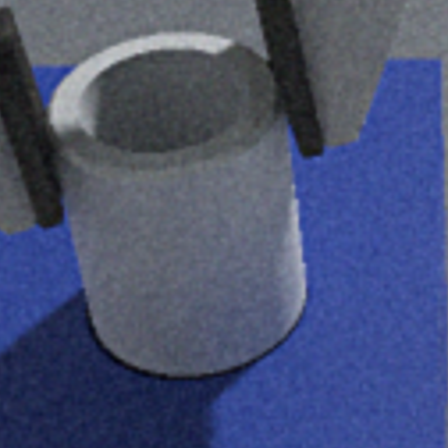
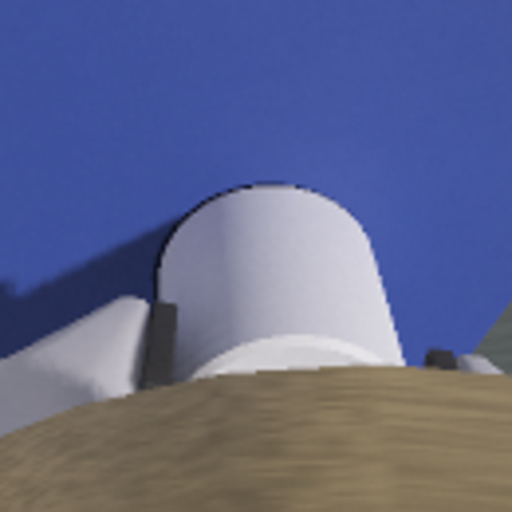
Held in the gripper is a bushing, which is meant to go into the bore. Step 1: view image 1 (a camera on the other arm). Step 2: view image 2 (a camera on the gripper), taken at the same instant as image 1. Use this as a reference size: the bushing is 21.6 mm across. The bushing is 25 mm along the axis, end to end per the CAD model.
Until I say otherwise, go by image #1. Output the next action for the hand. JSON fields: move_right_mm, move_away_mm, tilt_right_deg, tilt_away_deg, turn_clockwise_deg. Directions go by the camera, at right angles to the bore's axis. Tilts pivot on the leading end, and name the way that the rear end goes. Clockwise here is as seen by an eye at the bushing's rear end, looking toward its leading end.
{"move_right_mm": -0.3, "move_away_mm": -0.2, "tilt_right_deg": 0, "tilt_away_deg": 0, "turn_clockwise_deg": 0}
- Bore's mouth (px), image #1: (196, 299)
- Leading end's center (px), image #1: (198, 296)
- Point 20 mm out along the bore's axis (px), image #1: (169, 143)
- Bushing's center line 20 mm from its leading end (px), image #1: (170, 140)
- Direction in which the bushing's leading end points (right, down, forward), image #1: [0.07, 0.74, 0.67]
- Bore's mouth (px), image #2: (263, 280)
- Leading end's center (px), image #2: (266, 280)
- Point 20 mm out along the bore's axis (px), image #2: (283, 407)
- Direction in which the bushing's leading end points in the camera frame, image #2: [-0.01, -0.57, 0.82]
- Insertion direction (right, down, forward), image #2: [-0.02, -0.57, 0.82]
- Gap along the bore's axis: 0.2 mm
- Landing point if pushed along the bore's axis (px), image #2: (266, 279)
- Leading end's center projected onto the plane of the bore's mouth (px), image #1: (198, 297)
